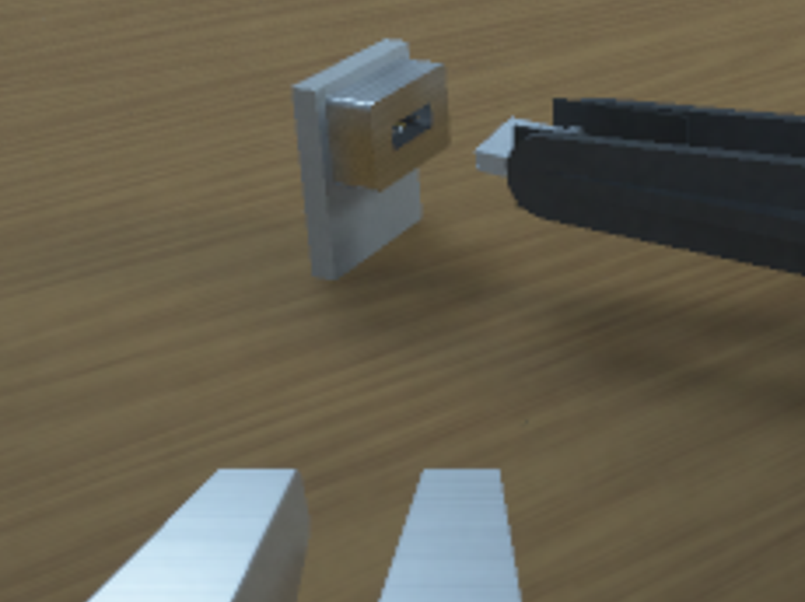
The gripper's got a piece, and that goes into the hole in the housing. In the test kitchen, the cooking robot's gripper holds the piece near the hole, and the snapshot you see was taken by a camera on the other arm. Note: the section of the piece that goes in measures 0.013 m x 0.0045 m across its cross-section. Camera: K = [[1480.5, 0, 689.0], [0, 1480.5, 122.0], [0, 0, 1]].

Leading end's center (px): (493, 143)
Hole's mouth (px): (412, 126)
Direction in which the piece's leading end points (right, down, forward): [-0.91, -0.19, 0.36]
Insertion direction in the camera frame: [-0.93, -0.13, 0.36]
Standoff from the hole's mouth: 18 mm
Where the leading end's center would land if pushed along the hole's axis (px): (406, 130)
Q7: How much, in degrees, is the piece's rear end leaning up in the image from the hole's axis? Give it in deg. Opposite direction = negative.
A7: -4
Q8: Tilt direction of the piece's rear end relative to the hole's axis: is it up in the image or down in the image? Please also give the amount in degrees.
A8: 4° down
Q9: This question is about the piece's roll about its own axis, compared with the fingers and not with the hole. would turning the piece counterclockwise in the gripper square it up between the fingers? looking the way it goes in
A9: no
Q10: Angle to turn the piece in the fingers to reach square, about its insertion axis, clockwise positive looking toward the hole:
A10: +9°
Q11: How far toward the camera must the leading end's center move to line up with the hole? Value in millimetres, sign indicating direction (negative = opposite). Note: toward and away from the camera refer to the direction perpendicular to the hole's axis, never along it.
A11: -2
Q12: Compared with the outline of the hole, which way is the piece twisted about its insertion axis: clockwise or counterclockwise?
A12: It's twisted counterclockwise.
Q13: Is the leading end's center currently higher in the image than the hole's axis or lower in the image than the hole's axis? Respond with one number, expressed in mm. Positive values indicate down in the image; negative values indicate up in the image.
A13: 1
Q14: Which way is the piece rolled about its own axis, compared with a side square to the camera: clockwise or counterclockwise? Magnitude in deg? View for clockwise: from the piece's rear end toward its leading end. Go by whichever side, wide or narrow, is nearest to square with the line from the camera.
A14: 35° counterclockwise
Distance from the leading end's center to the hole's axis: 2 mm
